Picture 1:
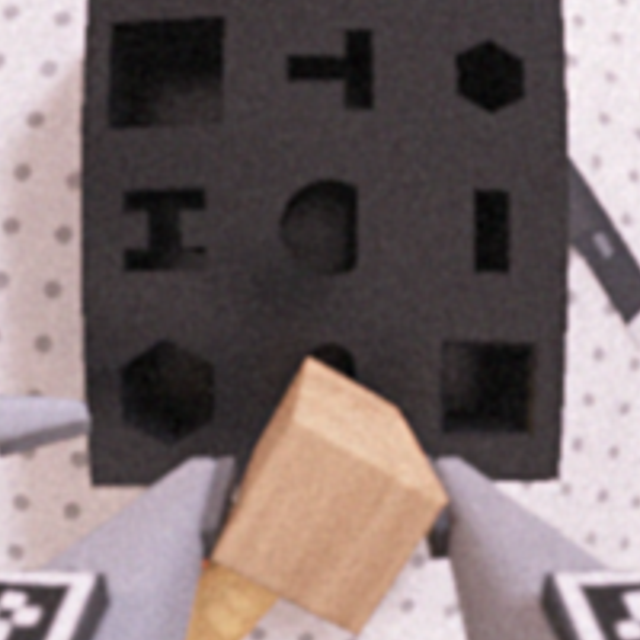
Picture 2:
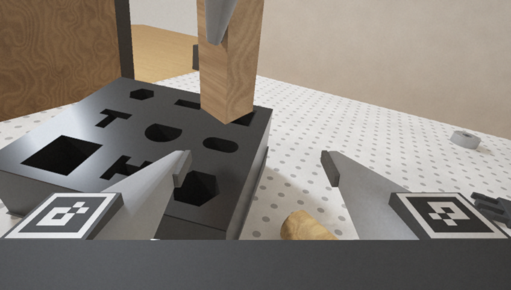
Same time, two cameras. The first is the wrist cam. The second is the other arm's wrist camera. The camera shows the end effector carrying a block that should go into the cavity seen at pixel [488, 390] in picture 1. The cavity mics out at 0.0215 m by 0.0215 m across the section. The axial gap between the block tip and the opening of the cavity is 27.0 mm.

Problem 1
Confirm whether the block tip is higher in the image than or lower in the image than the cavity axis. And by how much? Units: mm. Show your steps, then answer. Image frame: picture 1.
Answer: Tip at (326, 426), cavity at (488, 390)
Gap along the axis ≈ 27.0 mm
Pushed straight in, it lands at (320, 406)
Its miss has a component of 15.2 px toward the bottom of the picture
Scale that way ≈ 4.14 px/mm
Offset = 15.2 / 4.14 = 3.7 mm
Answer: Lower, 3.7 mm
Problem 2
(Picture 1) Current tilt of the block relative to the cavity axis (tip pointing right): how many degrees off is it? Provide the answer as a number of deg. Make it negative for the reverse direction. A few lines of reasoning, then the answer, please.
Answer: Tip at (326, 426)
50 mm back along its center line: (327, 492)
If it were straight, that would be at (345, 490)
The difference has a component of 18.2 px left
At about 7.18 px/mm, that's 18.2 / 7.18 = 2.5 mm
Its tail end leans asin(2.5 / 50) = 3° that way, so its tip points right
Answer: 3
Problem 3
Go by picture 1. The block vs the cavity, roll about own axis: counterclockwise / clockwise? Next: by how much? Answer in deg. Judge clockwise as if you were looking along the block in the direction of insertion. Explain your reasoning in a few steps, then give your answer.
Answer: Across its tip, its midline runs from (285, 403) to (367, 449)
Matched to the cavity, that would run from (279, 426) to (374, 426)
So it's rolled about 30° clockwise
Answer: Clockwise, 30°
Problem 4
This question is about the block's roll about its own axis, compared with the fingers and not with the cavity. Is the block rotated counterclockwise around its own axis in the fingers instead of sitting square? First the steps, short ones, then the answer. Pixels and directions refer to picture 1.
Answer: Across its tip, its midline runs from (285, 403) to (367, 449)
Square in the fingers, that would run from (279, 426) to (374, 426)
So it's rolled about 30° clockwise
Answer: No
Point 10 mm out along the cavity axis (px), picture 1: (500, 396)
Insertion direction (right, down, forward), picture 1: [-0.05, -0.21, 0.98]
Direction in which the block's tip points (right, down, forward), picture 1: [0.00, -0.22, 0.98]
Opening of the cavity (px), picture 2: (237, 115)
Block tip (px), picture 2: (226, 110)
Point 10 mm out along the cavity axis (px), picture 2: (238, 103)
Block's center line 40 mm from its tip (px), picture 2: (229, 37)
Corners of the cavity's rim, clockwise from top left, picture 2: (228, 105), (255, 111), (248, 125), (219, 119)
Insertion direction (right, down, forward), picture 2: [-0.11, 0.78, 0.61]
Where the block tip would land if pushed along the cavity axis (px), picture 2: (225, 148)
